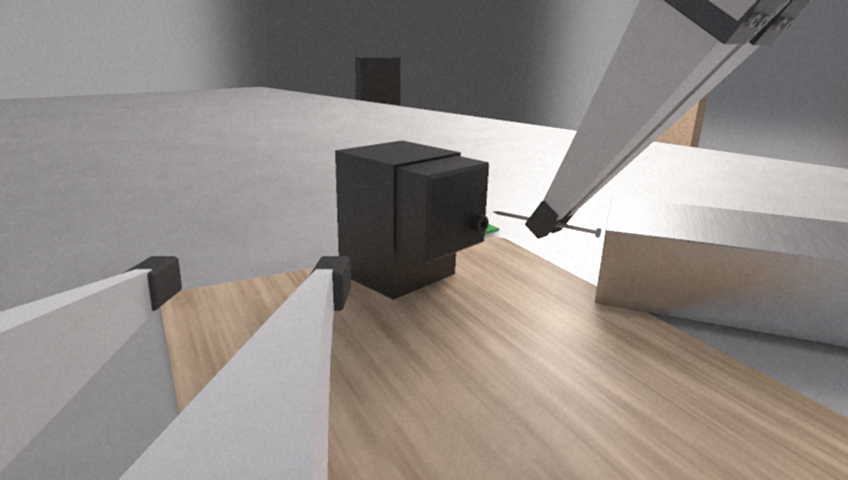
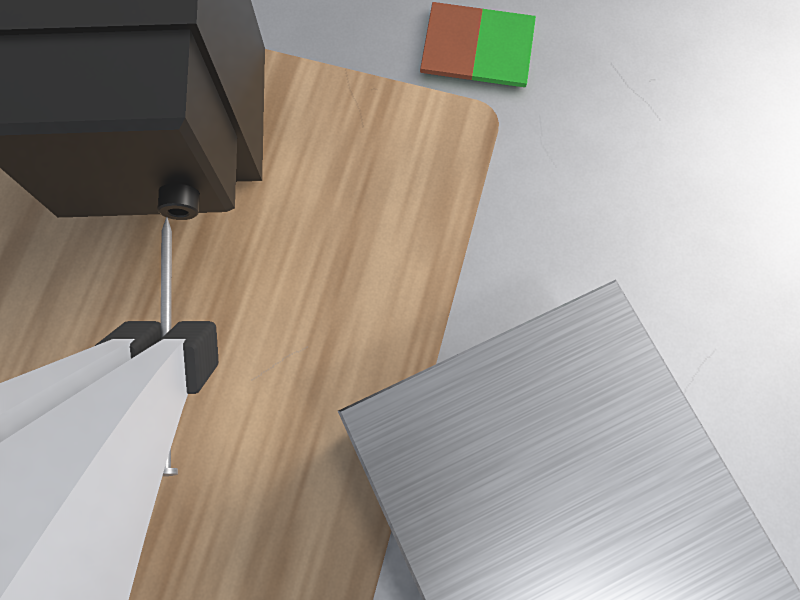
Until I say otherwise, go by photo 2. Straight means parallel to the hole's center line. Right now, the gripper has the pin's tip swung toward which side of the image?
Left
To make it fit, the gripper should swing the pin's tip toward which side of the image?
Right
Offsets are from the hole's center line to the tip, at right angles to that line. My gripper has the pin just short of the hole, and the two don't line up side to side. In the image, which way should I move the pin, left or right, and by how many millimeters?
Right, 2.3 mm
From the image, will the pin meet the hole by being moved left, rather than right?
No
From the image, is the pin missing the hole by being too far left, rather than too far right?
Yes
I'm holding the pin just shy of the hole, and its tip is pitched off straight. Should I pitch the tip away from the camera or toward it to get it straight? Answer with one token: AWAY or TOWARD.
TOWARD
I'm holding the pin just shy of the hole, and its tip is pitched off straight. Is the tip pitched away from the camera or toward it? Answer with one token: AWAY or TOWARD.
AWAY
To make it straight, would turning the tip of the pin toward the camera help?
Yes
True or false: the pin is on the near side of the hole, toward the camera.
True
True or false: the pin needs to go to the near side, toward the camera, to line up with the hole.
False
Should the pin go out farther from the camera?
Yes
